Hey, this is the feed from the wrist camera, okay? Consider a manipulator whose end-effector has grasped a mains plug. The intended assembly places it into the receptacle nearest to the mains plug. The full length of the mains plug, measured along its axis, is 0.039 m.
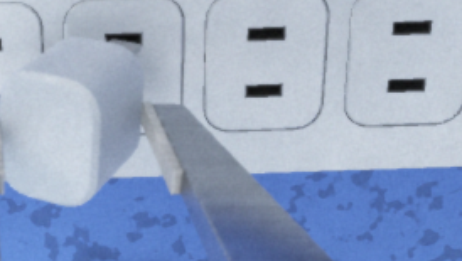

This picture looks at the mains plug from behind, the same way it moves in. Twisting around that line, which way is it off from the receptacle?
Clockwise.
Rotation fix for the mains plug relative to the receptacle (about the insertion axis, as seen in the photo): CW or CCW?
CCW
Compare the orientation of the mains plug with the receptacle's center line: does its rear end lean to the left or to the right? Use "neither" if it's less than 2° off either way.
Left
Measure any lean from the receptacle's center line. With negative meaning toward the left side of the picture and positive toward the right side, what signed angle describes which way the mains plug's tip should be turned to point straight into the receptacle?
-26°
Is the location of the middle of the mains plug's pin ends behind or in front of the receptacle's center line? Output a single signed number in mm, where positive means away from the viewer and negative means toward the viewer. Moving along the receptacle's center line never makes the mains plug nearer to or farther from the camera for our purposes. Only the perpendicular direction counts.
0.1
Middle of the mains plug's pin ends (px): x=125, y=73
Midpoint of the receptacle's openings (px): x=123, y=68
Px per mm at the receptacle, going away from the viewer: 4.4
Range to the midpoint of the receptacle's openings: 21.3 cm
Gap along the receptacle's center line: 2.6 mm
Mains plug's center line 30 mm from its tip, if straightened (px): x=143, y=131
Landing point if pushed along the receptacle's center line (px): x=123, y=68
